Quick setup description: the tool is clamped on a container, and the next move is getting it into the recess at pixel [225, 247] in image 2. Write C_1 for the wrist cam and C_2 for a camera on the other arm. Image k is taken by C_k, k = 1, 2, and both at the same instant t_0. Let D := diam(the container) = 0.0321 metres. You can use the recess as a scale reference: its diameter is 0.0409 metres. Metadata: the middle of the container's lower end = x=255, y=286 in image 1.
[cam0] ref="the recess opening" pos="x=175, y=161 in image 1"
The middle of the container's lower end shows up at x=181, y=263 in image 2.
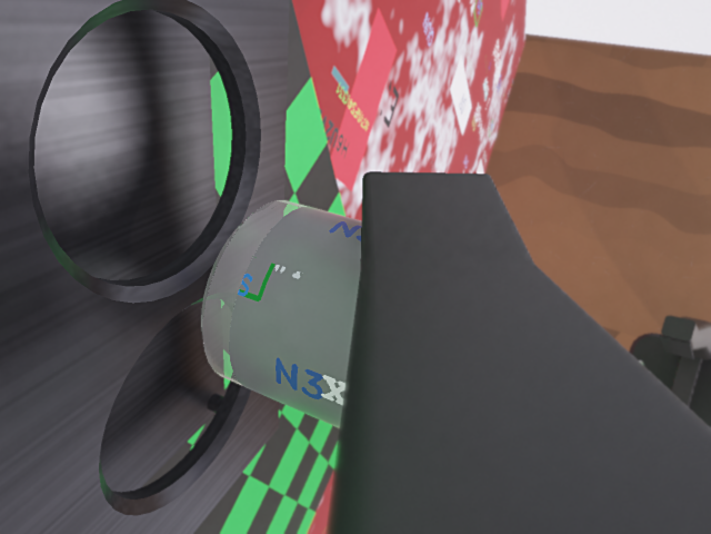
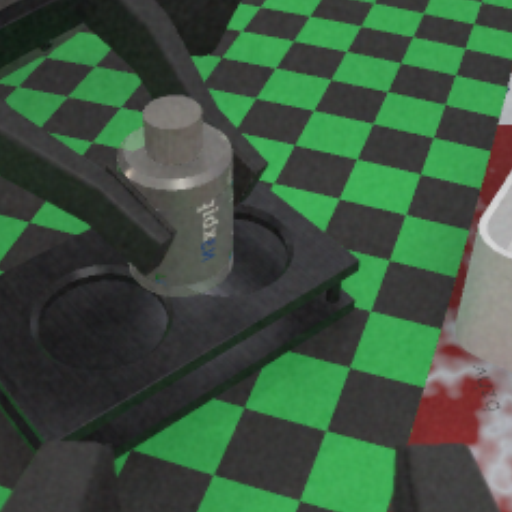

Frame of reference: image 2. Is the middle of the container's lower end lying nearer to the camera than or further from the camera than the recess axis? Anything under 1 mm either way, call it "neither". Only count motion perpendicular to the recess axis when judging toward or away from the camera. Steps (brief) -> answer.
Image 2: leading end at x=181, y=263, recess at x=225, y=247
Image 1: leading end at x=255, y=286, recess at x=175, y=161
Let g be the gap along the axis, d the offset away from image 2's camera, and s the offset to the right in image 2
s ≈ -14.4 mm
In image 2 it looks -4.7 mm out along the axis: 0.73 g + 0.69 d + 0.02 s = -4.7
In image 1 it looks 17.1 mm out along the axis: 0.75 g - 0.65 d + 0.13 s = 17.1
Solving: g = 10.3 mm, d = -17.3 mm
Final answer: Nearer
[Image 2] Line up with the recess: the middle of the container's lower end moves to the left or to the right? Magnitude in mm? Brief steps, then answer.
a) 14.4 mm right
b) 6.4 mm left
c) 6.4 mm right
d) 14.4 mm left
Leading end at x=181, y=263, recess at x=225, y=247
Gap along the axis ≈ 10.3 mm
Pushed straight in, it lands at x=182, y=287
Its miss has a component of 44.7 px to the left
Scale that way ≈ 3.1 px/mm
Offset = 44.7 / 3.1 = 14.4 mm
Final answer: a
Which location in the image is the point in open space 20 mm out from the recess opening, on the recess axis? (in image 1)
x=288, y=191
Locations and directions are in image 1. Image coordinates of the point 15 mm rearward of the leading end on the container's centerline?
x=330, y=313
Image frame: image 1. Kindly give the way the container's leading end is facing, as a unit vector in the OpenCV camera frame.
[-0.90, -0.27, 0.33]
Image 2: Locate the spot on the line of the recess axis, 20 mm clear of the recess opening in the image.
x=225, y=201
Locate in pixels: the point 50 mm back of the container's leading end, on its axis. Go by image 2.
x=173, y=133
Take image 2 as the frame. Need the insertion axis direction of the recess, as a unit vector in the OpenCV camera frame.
[-0.05, 0.70, 0.71]
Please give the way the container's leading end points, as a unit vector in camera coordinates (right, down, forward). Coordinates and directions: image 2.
[-0.05, 0.70, 0.71]
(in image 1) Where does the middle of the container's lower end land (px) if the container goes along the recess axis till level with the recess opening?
x=208, y=270
